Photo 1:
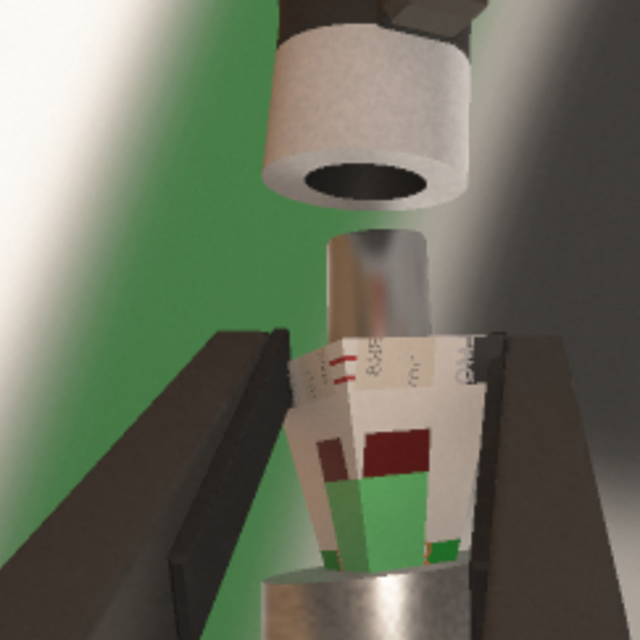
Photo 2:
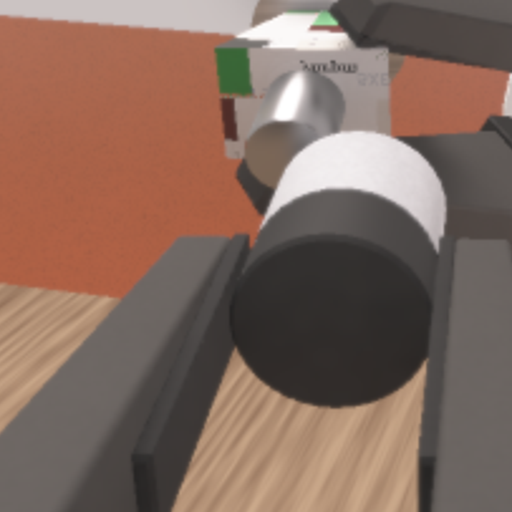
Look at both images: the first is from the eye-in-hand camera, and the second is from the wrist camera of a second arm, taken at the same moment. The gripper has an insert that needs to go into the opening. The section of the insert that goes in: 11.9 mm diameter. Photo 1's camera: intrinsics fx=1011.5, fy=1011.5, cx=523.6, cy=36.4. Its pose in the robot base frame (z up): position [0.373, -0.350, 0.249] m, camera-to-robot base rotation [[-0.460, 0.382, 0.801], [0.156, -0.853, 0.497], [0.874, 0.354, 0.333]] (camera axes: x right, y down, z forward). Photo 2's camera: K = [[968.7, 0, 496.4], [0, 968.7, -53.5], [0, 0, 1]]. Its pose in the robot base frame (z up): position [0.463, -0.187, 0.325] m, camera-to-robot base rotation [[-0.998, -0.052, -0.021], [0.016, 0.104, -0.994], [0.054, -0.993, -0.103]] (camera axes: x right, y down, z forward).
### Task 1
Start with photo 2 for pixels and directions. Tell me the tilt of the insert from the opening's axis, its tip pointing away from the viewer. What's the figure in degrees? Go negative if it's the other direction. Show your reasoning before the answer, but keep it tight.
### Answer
Tip at [287, 156]
30 mm back along its center line: [324, 50]
If it were straight, that would be at [325, 67]
The difference has a component of 16.6 px toward the viewer
At about 5.63 px/mm, that's 16.6 / 5.63 = 2.9 mm
Its rear end leans asin(2.9 / 30) = 6° that way, so its tip points away from the viewer
So: 6
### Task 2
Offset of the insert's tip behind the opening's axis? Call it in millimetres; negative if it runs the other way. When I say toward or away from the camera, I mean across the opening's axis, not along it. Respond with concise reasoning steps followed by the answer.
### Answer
Photo 2: tip at [287, 156], opening at [361, 208]
Photo 1: tip at [376, 239], opening at [366, 182]
Let g be the gap along the axis, d the offset away from photo 2's camera, and s the offset to the right in photo 2
s ≈ -11.5 mm
In photo 2 it looks 4.3 mm out along the axis: 0.53 g - 0.84 d - 0.07 s = 4.3
In photo 1 it looks 6.7 mm out along the axis: 0.95 g - 0.01 d - 0.3 s = 6.7
Solving: g = 3.4 mm, d = -2.0 mm
So: -2.0
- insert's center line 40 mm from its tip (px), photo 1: [391, 621]
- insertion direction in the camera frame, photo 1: [-0.01, -0.90, 0.44]
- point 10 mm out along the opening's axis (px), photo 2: [370, 170]
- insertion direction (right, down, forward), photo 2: [0.00, 0.28, -0.96]
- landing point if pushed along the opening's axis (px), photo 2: [281, 168]
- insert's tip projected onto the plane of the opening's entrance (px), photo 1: [378, 212]
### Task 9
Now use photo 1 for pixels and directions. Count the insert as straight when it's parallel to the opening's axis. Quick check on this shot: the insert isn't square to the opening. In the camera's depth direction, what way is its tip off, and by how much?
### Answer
Toward the camera, 2°
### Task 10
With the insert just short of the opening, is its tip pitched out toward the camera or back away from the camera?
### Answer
Out toward the camera
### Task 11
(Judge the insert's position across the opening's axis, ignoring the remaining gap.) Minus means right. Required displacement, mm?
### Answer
1.6 mm
